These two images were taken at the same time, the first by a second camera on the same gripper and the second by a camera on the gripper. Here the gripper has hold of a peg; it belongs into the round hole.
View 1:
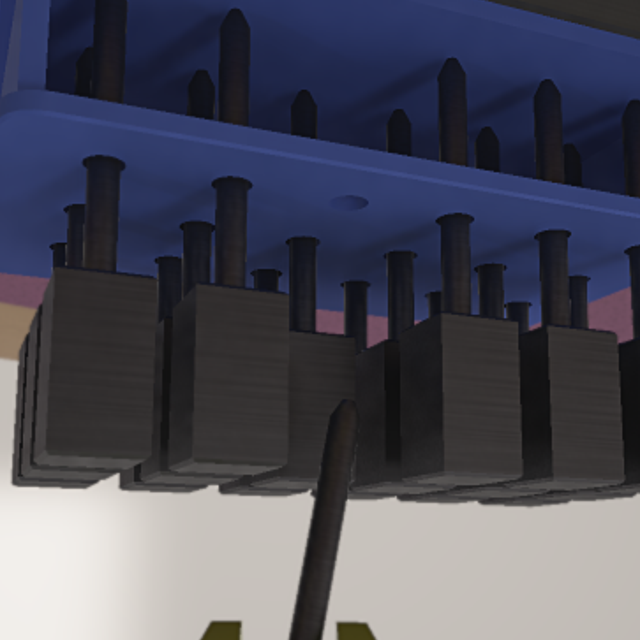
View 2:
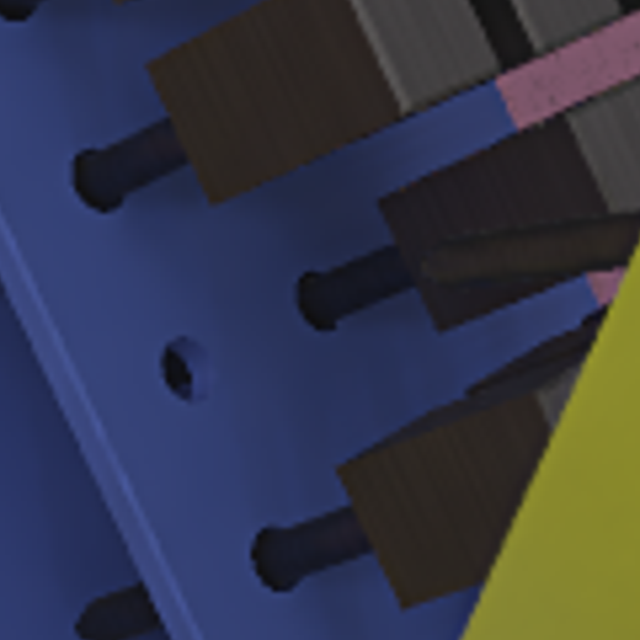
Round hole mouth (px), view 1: [348, 203]
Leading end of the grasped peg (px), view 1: [348, 401]
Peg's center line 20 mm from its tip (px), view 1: [321, 552]
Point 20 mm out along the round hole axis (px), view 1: [348, 347]
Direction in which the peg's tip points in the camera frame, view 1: [0.19, -0.95, 0.26]
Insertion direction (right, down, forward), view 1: [0.01, -0.99, 0.17]
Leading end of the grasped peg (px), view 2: [428, 266]
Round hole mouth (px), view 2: [188, 369]
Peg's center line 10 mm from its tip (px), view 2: [533, 252]
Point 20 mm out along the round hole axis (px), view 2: [361, 295]
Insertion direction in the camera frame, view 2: [-0.76, 0.34, 0.55]
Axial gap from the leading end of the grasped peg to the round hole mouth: 27.2 mm
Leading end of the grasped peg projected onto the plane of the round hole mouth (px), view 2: [188, 369]
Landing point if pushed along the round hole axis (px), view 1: [348, 203]
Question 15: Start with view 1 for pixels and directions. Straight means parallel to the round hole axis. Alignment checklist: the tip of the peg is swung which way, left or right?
right
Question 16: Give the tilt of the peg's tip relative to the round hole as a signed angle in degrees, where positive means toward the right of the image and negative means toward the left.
+9.9°
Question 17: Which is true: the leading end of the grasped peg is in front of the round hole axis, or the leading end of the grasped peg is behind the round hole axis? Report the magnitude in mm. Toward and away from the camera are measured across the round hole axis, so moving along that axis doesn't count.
0.0 mm
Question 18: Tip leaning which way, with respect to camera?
Away from the camera.
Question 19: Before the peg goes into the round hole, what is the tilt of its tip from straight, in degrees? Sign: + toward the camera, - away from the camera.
-6.2°
